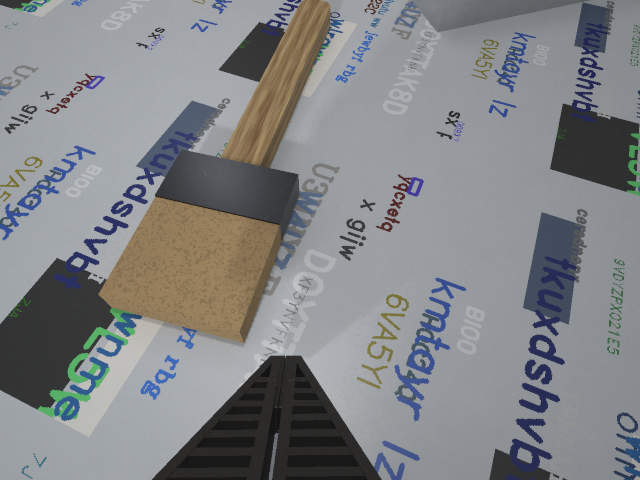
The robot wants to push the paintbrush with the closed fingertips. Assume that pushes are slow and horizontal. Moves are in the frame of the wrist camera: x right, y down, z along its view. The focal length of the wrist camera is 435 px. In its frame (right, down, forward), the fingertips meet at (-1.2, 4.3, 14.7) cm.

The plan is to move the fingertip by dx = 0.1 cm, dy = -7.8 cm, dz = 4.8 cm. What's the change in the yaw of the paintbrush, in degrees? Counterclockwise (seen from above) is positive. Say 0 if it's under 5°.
0

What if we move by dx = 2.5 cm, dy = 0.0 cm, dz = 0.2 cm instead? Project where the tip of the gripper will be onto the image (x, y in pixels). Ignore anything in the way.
(358, 364)
